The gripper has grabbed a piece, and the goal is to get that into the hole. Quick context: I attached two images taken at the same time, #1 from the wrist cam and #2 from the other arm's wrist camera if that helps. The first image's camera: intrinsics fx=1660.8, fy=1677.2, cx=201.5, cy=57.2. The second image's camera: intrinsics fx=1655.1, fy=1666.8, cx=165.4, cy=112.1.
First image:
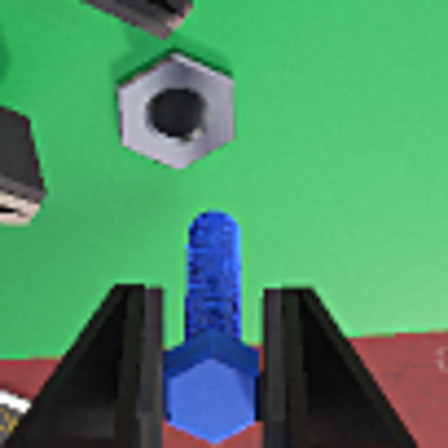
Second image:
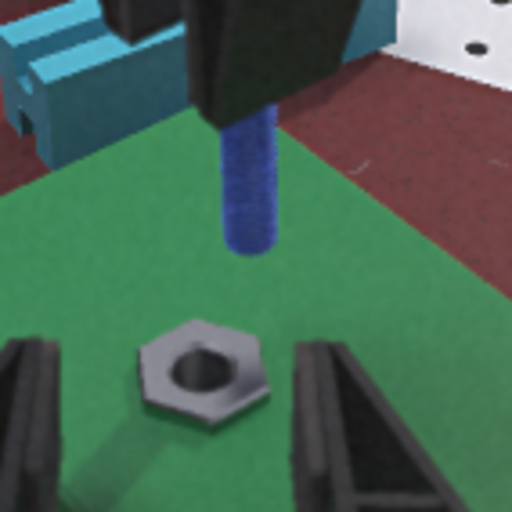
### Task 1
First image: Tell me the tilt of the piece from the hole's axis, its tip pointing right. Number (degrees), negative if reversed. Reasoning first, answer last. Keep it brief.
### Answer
Tip at [214, 232]
30 mm back along its center line: [212, 384]
If it were straight, that would be at [236, 402]
The difference has a component of 21.5 px left
At about 10.24 px/mm, that's 21.5 / 10.24 = 2.1 mm
Its back end leans asin(2.1 / 30) = 4° that way, so its tip points right
=> 4

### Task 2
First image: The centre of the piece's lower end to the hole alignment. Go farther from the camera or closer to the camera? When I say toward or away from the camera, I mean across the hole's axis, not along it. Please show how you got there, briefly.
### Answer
The first image: tip at [214, 232], hole at [177, 115]
The second image: tip at [250, 237], hole at [202, 366]
Let g be the gap along the axis, d the offset away from the first image's camera, and s the offset to the right in the first image
s ≈ 2.6 mm
In the first image it looks 13.6 mm out along the axis: 0.49 g + 0.87 d - 0.01 s = 13.6
In the second image it looks 13.4 mm out along the axis: 0.7 g + 0.45 d + 0.55 s = 13.4
Solving: g = 11.0 mm, d = 9.5 mm
=> closer

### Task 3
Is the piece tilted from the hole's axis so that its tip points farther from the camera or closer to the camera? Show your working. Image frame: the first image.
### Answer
If it were straight, the piece would be seen about 33° from end-on
It's seen about 29° from end-on
Its back end leans 33 - 29 = 4° closer to the camera, so its tip points farther from the camera
=> farther
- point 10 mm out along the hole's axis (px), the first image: [181, 159]
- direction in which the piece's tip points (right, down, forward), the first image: [0.01, -0.39, 0.92]
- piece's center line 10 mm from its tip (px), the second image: [248, 171]
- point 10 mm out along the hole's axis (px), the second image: [200, 297]
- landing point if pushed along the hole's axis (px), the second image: [251, 312]
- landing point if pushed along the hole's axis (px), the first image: [207, 181]
